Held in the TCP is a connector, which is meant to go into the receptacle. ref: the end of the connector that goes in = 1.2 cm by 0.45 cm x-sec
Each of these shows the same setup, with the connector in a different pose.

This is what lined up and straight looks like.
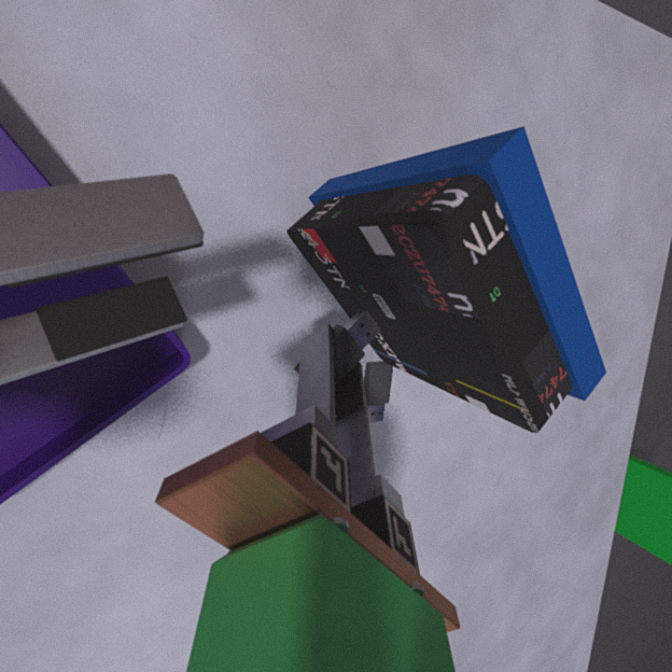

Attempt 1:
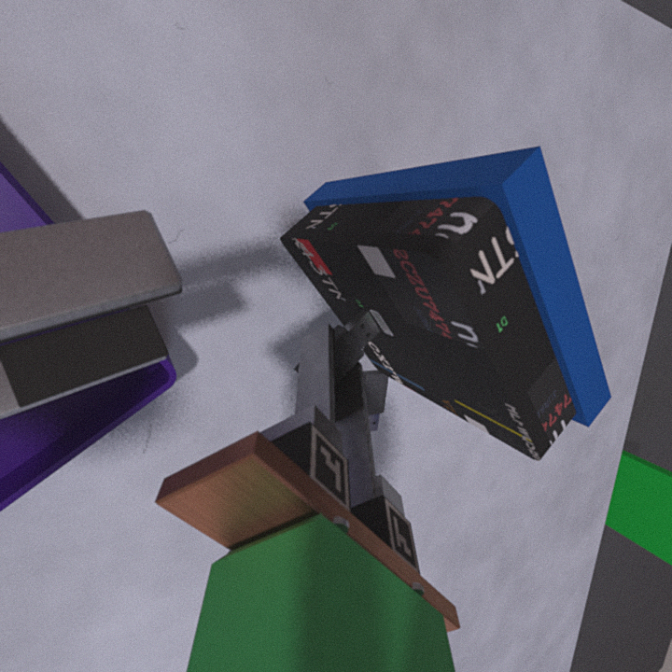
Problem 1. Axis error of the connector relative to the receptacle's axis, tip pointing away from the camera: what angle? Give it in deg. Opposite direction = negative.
0
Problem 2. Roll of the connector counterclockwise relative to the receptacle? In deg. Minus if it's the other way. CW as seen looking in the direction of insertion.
-5
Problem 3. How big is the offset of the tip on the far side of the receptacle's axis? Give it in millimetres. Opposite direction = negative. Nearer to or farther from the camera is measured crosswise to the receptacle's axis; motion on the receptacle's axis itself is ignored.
6
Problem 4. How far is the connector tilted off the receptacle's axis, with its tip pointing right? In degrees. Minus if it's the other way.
0

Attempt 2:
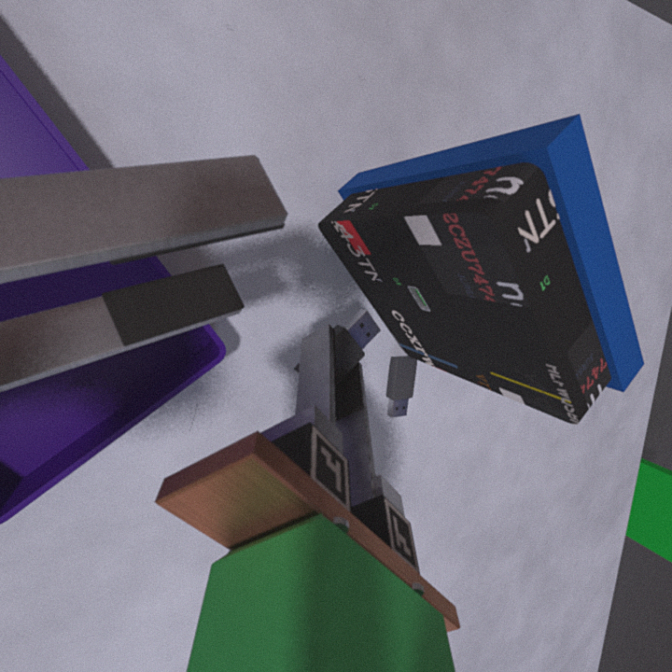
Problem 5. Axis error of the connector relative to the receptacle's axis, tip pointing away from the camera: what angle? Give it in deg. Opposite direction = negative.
0
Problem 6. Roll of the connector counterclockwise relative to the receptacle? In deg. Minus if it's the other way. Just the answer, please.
-1
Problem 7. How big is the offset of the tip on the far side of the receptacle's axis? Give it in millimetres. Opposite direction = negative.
2
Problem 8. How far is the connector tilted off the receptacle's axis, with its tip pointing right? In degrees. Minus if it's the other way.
0

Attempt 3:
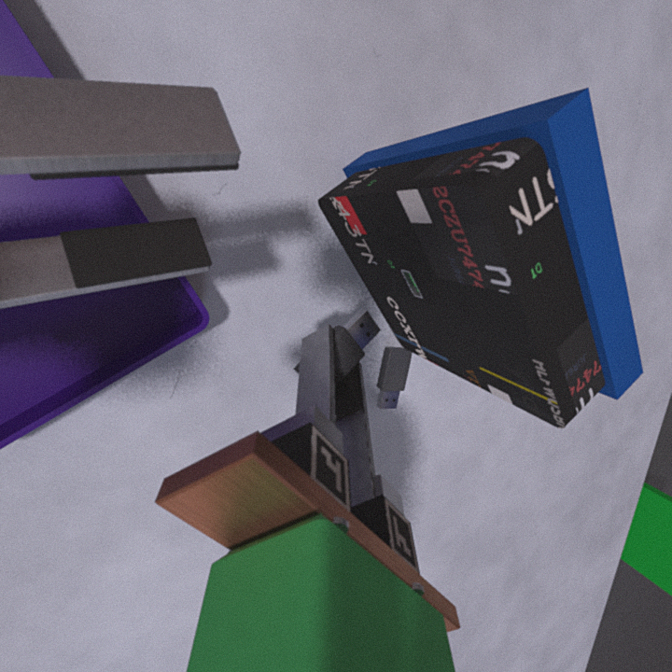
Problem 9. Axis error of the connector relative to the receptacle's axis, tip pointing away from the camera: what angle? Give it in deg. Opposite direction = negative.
2
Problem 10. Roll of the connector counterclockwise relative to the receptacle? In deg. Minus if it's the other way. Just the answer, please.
0
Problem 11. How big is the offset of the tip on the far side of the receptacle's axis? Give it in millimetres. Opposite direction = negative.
9
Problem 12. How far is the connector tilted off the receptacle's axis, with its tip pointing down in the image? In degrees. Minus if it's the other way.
-5
